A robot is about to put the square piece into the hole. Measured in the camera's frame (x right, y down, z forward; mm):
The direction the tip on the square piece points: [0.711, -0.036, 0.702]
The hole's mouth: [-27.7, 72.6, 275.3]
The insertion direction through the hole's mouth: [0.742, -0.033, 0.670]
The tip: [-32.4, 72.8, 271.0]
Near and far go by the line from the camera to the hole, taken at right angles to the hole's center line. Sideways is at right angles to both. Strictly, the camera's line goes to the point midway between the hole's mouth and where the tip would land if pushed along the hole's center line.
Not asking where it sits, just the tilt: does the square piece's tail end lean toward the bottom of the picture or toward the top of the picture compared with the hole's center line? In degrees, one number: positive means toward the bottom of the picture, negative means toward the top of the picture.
1.0
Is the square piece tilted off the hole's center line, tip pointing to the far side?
yes
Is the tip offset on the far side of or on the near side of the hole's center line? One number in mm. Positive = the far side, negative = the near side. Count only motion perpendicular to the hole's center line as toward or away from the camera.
0.0
